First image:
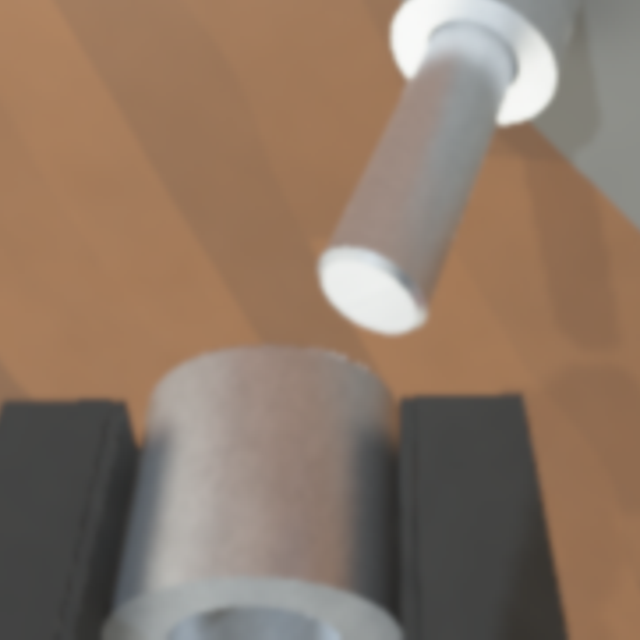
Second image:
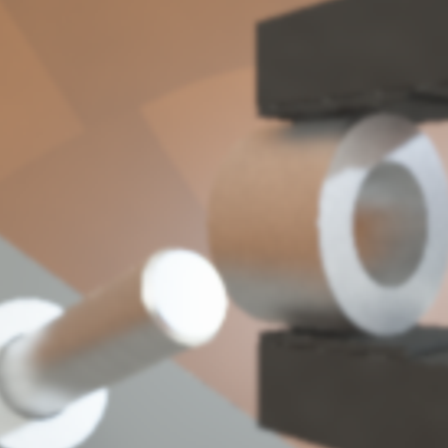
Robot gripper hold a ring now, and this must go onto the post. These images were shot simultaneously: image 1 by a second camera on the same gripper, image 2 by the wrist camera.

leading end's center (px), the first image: [275, 413]
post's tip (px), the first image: [368, 297]
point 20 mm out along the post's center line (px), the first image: [272, 519]
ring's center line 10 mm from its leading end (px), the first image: [262, 555]
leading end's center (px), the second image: [280, 224]
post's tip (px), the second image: [189, 293]
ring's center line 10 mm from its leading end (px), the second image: [351, 224]
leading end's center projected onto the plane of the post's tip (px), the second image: [200, 269]
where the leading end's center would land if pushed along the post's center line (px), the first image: [341, 271]
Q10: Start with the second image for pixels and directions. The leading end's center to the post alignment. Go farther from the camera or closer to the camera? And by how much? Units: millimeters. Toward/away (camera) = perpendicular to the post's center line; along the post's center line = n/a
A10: 3.3 mm closer
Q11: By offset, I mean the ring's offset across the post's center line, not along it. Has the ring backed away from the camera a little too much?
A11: Yes
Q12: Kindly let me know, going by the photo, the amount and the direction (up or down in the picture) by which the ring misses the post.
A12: Up, 1.8 mm
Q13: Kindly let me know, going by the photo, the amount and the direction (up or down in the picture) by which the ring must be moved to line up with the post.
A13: Down, 1.8 mm
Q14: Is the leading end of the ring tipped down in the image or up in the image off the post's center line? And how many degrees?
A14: 20.3 degrees up
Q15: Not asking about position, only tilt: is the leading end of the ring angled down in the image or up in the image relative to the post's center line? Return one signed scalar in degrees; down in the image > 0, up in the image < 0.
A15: -20.3
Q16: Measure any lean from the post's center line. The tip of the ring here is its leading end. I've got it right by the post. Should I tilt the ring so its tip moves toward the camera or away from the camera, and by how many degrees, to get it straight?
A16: Tip toward the camera, 8.4°
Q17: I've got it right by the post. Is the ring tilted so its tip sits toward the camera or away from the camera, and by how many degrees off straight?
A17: Tip away from the camera, 8.4°
